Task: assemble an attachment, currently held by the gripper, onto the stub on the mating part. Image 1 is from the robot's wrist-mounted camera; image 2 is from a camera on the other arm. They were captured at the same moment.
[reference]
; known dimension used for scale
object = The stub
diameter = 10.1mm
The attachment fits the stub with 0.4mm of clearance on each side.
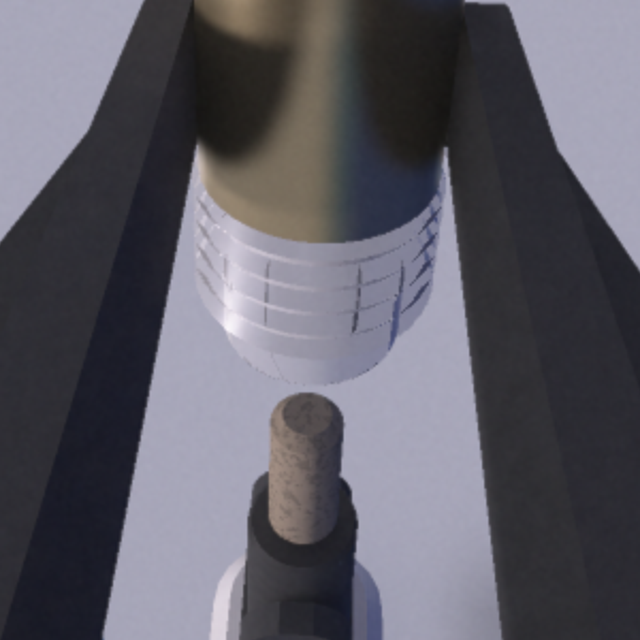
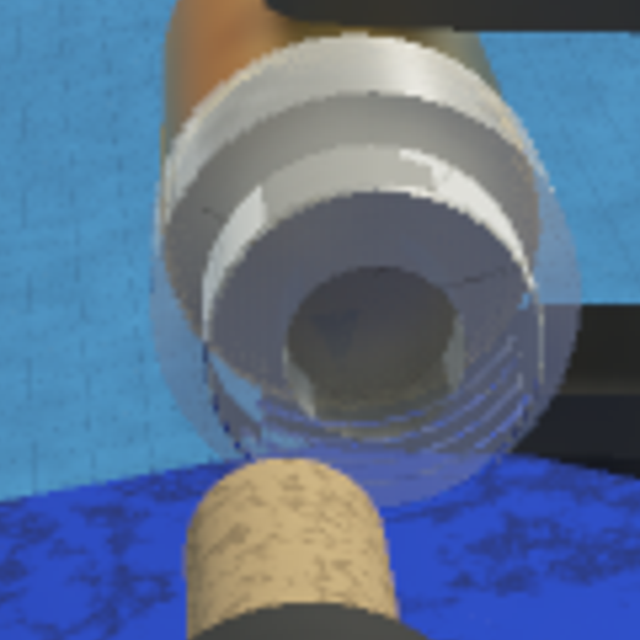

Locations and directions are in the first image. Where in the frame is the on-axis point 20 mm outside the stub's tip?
(311, 308)
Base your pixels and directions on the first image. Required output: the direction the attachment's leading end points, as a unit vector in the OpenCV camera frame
[-0.04, 0.85, 0.53]
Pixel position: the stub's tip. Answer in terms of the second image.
(283, 537)
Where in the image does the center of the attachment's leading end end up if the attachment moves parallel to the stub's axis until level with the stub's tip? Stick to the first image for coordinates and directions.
(305, 455)
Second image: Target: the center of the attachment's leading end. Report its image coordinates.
(375, 354)
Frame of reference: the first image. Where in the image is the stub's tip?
(307, 414)
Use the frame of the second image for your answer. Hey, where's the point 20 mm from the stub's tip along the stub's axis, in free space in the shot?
(269, 389)
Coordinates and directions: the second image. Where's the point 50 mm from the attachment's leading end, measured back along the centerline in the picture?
(329, 120)
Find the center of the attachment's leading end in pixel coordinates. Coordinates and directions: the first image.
(311, 316)
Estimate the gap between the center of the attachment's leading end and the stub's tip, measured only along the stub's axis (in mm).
25.4 mm
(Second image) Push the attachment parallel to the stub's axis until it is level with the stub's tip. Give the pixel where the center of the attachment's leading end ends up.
(411, 535)
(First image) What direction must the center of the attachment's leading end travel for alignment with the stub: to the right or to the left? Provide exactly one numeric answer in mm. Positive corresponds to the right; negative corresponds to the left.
0.0
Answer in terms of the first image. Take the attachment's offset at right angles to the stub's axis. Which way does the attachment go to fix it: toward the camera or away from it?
Away from the camera, 6.5 mm.
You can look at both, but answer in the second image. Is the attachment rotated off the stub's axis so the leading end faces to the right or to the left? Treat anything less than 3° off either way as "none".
none
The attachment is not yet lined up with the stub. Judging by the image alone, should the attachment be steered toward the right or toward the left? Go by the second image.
Toward the left
